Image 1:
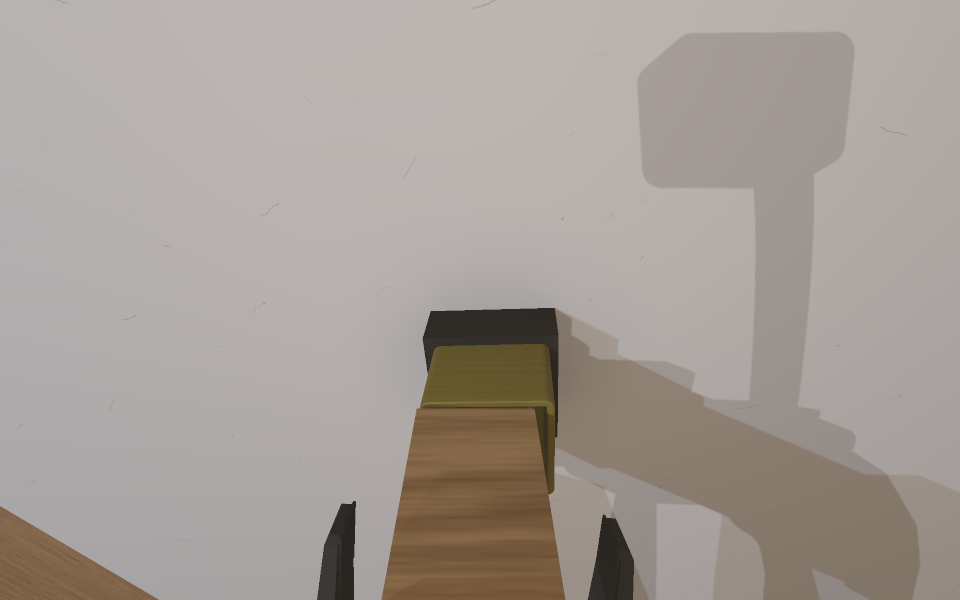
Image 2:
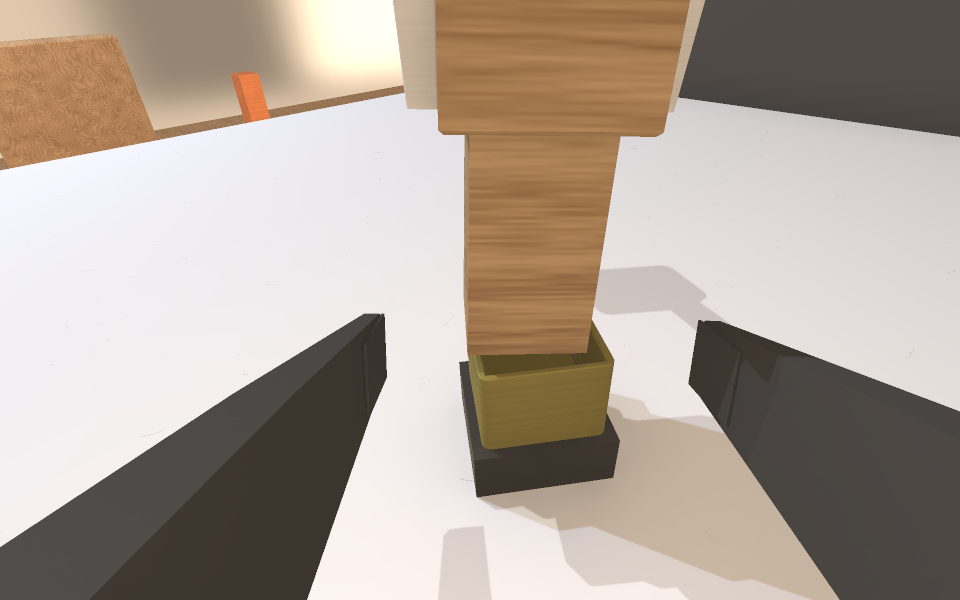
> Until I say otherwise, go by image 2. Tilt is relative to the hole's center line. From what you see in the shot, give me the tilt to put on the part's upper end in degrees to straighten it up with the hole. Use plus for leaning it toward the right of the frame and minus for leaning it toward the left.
-3°
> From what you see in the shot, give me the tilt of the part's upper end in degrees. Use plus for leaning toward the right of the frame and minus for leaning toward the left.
3°
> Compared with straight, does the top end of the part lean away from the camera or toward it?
away
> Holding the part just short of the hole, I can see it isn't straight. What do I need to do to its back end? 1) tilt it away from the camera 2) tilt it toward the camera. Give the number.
2
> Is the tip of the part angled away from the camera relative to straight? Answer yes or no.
no
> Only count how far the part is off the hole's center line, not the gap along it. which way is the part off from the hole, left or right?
left
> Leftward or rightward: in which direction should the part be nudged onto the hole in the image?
Rightward
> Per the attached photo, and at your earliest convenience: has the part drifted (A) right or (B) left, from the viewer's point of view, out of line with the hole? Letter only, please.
B
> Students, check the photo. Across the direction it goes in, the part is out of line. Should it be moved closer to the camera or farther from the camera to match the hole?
Closer
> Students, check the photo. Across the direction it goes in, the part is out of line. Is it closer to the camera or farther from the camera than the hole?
Farther
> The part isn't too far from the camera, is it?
Yes, it is.
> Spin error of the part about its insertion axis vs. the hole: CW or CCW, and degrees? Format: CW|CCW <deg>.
CW 4
